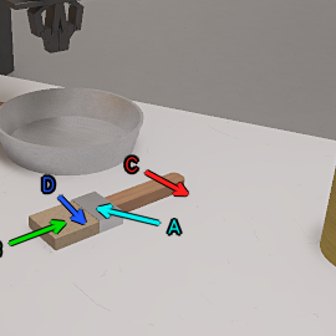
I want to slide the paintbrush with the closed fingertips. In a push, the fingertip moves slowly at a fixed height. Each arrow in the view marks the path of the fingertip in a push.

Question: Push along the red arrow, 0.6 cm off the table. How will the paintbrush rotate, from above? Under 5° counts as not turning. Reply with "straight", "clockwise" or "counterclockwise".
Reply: clockwise

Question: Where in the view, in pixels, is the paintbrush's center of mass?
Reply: [104, 209]

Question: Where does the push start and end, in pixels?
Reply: From [146, 172] to [185, 193]
